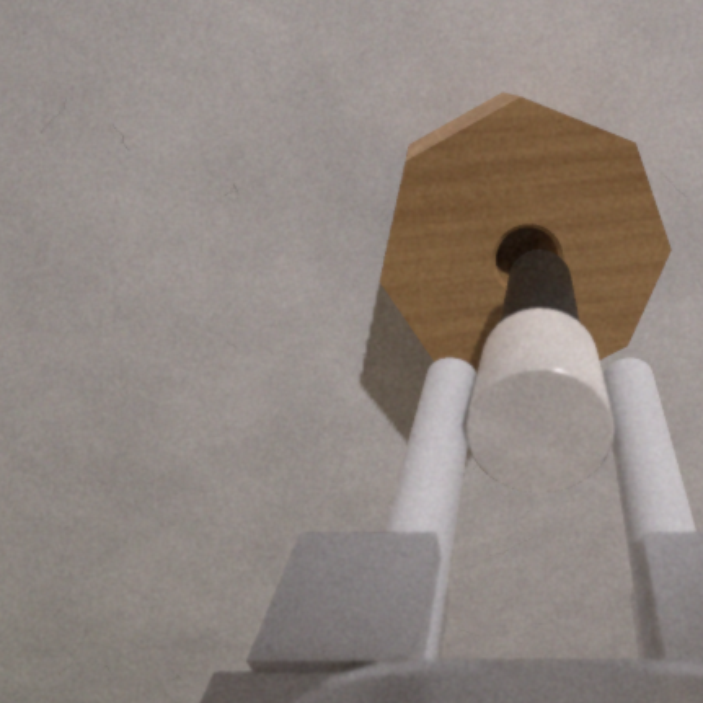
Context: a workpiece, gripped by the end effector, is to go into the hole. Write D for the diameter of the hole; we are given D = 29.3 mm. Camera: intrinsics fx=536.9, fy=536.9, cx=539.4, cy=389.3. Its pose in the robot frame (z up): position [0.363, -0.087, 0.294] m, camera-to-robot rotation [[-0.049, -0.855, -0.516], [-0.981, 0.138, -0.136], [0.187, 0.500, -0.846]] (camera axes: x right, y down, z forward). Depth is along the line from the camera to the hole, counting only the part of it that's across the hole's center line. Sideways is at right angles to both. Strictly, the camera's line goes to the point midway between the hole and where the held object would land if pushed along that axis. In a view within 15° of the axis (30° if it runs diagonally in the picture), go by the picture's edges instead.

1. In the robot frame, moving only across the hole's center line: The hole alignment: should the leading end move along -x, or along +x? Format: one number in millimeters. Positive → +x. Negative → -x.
+2

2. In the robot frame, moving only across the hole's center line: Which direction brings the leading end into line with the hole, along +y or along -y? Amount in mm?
+y, 1 mm

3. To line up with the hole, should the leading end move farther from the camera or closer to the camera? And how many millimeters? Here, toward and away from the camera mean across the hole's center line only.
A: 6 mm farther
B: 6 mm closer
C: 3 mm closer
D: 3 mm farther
C

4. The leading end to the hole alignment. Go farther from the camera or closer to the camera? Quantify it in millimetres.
Closer, 3 mm

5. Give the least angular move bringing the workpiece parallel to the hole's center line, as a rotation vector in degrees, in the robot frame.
[11, -4, 0]

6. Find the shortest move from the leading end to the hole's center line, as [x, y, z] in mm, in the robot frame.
[2.4, 1.5, 0.0]

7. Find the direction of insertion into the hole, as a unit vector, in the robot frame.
[0.00, 0.00, -1.00]

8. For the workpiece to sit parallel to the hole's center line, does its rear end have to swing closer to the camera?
No

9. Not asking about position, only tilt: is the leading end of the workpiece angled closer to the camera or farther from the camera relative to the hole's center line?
Farther

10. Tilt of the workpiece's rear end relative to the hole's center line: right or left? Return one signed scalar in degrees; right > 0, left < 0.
-8
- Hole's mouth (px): (527, 260)
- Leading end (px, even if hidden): (539, 280)
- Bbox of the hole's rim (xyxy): [496, 228, 559, 291]
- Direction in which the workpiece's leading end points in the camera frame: [0.00, -0.46, 0.89]
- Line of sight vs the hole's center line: 19 deg
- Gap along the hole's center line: 21 mm
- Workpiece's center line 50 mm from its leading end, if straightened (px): (566, 327)
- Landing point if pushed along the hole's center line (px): (531, 265)
